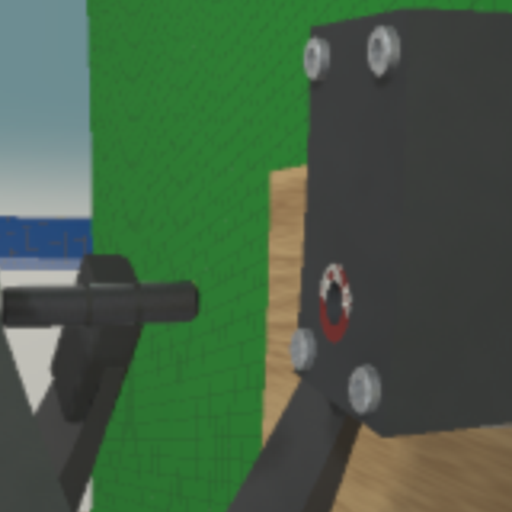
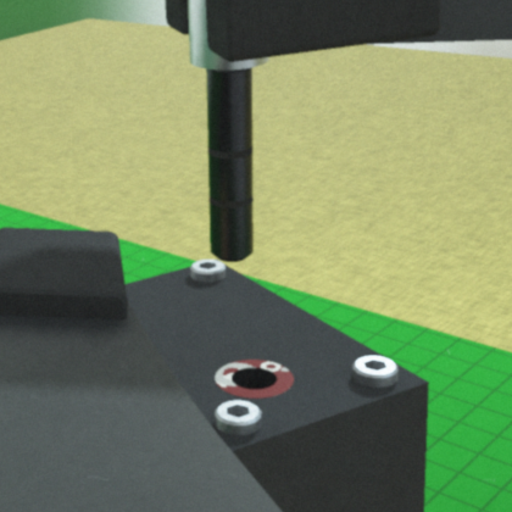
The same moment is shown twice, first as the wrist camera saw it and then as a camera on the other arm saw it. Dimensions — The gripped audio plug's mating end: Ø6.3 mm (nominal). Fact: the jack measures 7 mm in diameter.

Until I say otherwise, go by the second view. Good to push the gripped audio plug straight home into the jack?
Not yet. Tilt the gripped audio plug's tail end 2 degrees away from the viewer, pivoting on its tip. Move the gripped audio plug 3 mm to the right and 2 mm away from the viewer. Then push it straight in.
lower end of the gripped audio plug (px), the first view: [196, 300]
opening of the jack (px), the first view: [334, 303]
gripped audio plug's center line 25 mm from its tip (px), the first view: [32, 306]
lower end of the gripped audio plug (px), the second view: [231, 255]
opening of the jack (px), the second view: [254, 378]
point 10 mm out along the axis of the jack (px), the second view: [252, 320]
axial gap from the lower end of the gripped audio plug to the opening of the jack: 21 mm
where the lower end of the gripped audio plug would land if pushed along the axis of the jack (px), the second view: [235, 383]
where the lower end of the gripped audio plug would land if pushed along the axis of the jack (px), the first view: [326, 297]
